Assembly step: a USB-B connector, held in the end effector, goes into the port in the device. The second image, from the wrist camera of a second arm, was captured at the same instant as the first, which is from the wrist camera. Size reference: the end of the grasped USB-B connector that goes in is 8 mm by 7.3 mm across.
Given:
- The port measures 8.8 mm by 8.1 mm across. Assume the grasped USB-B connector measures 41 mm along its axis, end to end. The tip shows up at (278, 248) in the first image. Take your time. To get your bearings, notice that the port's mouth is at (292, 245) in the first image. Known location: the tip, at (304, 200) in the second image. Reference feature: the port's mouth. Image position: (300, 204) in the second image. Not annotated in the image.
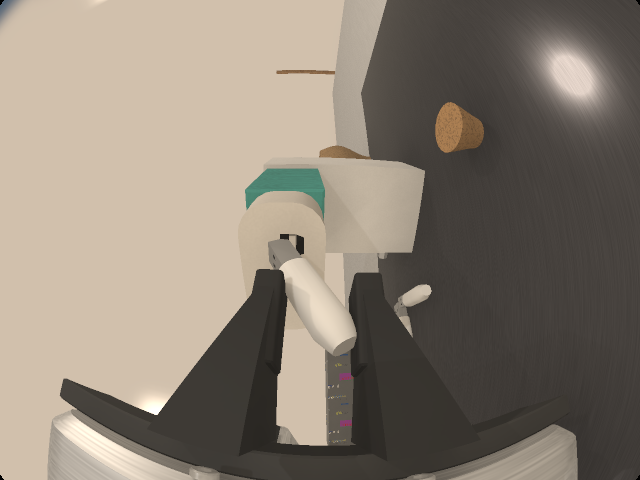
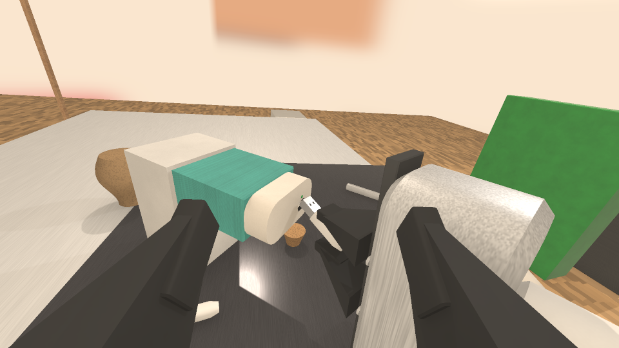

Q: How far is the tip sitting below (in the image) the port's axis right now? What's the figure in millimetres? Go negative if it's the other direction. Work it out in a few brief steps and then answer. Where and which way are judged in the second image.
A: Tip at (304, 200), port at (300, 204)
Gap along the axis ≈ 2.1 mm
Pushed straight in, it lands at (301, 199)
Its miss has a component of 5.1 px toward the top of the picture
Scale that way ≈ 1.45 px/mm
Offset = 5.1 / 1.45 = 3.5 mm
Answer: -3.5
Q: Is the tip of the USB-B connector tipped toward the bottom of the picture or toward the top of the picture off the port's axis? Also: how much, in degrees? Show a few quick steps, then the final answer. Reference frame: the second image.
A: Tip at (304, 200)
10 mm back along its center line: (313, 211)
If it were straight, that would be at (317, 205)
The difference has a component of 6.9 px toward the bottom of the picture
At about 1.5 px/mm, that's 6.9 / 1.5 = 4.6 mm
Its back end leans asin(4.6 / 10) = 27° that way, so its tip points toward the top of the picture
Answer: 27 degrees up
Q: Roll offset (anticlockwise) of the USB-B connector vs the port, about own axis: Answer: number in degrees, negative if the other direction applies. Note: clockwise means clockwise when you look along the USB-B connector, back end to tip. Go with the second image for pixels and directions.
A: 0
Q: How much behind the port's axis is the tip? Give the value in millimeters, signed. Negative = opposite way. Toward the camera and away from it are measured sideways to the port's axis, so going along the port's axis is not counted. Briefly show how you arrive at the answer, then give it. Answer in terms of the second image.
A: The second image: tip at (304, 200), port at (300, 204)
The first image: tip at (278, 248), port at (292, 245)
Let g be the gap along the axis, d the offset away from the second image's camera, and s the offset downward in the second image
s ≈ -3.5 mm
In the second image it looks 1.0 mm out along the axis: 0.93 g + 0.36 d = 1.0
In the first image it looks 1.5 mm out along the axis: 0.44 g - 0.78 d + 0.44 s = 1.5
Solving: g = 2.1 mm, d = -2.7 mm
Answer: -2.7
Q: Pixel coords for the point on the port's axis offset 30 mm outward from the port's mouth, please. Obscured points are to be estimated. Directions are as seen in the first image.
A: (286, 301)
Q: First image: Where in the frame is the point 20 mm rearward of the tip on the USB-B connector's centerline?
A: (305, 288)
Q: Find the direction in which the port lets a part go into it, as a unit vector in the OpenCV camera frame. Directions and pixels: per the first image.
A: [-0.05, -0.41, 0.91]
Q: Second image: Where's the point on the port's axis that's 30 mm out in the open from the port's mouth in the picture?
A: (340, 220)
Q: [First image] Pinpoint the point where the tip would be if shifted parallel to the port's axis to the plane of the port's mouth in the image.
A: (279, 246)
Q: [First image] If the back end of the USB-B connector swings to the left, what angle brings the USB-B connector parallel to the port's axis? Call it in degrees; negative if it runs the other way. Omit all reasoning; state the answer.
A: +28
